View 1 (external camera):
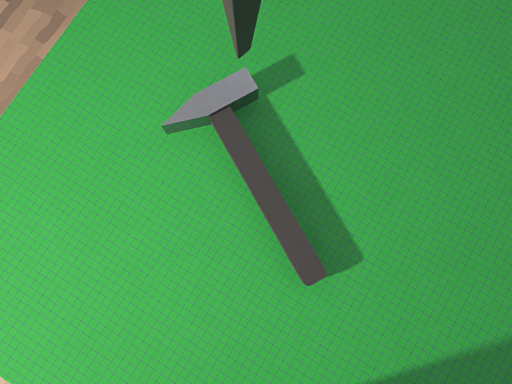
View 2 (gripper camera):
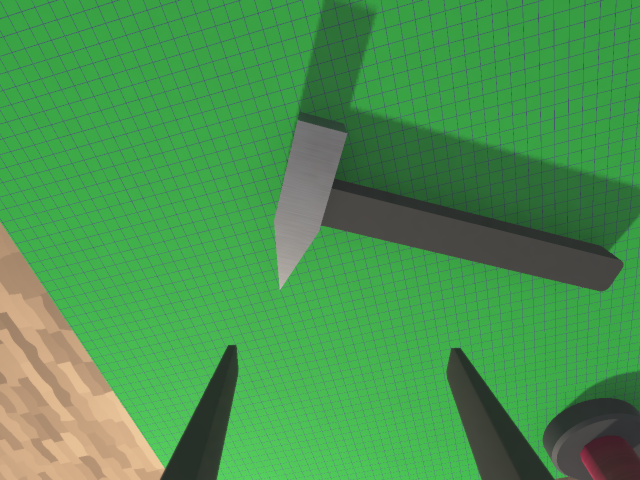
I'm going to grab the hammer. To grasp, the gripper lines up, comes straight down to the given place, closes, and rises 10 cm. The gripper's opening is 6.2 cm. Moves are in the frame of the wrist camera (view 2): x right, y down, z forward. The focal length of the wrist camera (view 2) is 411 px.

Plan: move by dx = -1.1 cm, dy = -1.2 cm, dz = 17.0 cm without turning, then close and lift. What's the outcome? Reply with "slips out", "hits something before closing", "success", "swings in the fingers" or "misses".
swings in the fingers

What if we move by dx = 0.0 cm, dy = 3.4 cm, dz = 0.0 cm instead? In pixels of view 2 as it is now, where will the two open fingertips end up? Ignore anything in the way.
(237, 472) and (448, 474)

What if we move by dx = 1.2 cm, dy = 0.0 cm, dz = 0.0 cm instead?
(279, 357) and (490, 359)

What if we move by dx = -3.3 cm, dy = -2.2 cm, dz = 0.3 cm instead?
(127, 282) and (334, 285)

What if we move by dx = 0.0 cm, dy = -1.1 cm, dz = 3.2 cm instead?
(255, 302) and (421, 304)

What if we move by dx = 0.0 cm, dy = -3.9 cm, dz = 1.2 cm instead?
(244, 224) and (437, 227)

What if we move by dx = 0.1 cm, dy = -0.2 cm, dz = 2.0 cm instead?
(253, 334) and (434, 336)

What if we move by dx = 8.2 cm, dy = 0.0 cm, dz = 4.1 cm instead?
(467, 327) and (624, 329)

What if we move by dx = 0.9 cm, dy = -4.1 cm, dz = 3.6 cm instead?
(279, 221) and (441, 224)
